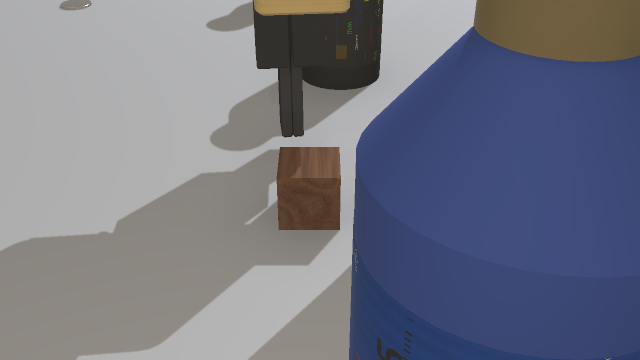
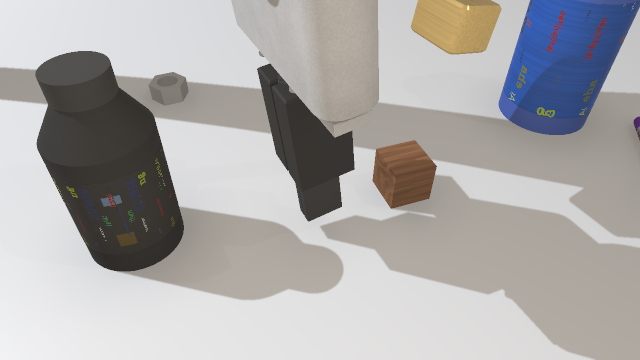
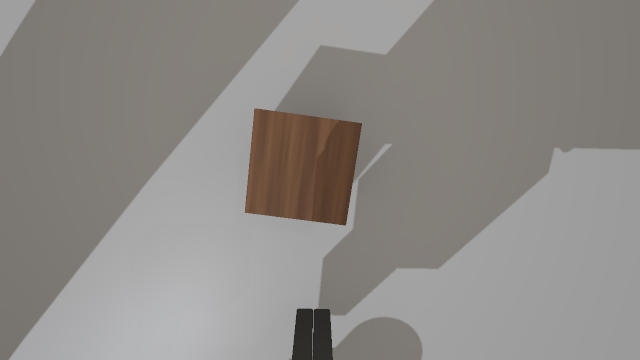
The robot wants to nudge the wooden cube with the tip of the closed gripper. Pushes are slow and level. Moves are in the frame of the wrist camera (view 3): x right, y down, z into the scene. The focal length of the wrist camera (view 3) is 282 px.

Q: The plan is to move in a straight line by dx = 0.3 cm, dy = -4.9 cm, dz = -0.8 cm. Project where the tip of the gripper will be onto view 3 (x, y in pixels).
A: (321, 192)

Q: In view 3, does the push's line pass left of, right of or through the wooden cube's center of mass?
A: Right of it

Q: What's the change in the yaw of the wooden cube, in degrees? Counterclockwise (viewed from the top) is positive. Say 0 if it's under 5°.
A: 15
